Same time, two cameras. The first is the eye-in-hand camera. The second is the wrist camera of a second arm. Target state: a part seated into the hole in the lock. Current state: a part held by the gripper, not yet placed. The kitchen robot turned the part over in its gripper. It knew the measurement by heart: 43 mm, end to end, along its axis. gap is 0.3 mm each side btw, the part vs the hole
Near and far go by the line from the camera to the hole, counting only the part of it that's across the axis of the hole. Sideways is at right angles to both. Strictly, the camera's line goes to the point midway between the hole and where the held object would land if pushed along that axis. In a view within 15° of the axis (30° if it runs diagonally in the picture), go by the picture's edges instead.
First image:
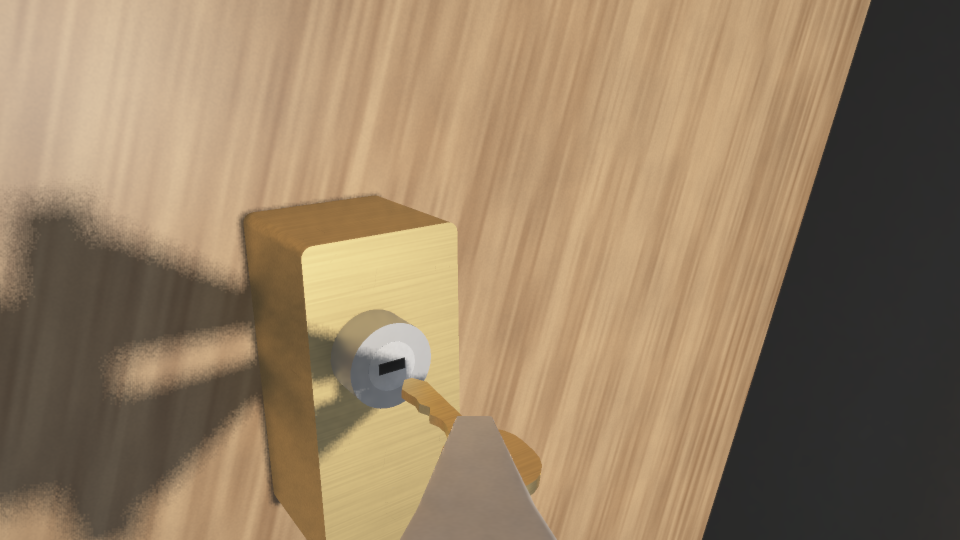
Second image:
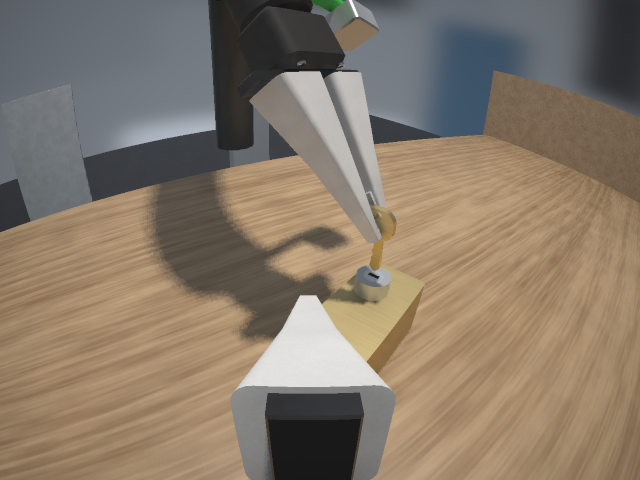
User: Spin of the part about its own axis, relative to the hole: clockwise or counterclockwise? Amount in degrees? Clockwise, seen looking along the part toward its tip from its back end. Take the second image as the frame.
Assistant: Clockwise, 1°

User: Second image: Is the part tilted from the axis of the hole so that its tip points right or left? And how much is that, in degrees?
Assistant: Right, 3°

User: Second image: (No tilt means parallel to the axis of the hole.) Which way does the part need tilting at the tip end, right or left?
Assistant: Left

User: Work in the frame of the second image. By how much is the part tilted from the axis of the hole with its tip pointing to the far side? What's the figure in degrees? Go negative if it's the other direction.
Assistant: 8

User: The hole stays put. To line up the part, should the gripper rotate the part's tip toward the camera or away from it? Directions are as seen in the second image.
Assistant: Rotate the tip 8° toward the camera.

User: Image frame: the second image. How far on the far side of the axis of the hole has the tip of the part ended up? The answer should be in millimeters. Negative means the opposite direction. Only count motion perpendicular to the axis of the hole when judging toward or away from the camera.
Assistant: -2.2

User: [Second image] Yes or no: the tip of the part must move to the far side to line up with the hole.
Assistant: Yes
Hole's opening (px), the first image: [392, 366]
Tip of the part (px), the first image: [407, 383]
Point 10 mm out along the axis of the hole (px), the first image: [413, 381]
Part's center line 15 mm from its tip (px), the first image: [441, 416]
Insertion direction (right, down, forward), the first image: [-0.59, -0.26, 0.77]
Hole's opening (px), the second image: [373, 275]
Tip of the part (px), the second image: [374, 269]
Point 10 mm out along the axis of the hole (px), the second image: [376, 262]
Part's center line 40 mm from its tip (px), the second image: [379, 213]
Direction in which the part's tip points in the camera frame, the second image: [0.05, 0.78, 0.63]
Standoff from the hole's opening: 6.3 mm
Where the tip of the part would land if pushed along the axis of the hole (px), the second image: [373, 277]
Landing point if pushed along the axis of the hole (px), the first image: [394, 373]

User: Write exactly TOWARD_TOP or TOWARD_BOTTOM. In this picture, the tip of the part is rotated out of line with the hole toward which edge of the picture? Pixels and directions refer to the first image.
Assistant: TOWARD_TOP

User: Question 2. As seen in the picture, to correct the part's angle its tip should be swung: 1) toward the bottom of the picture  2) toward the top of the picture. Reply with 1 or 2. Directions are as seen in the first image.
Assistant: 1

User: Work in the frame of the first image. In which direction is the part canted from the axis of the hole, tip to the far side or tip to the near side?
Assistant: Near side

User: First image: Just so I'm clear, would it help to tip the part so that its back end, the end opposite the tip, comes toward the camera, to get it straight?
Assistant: Yes
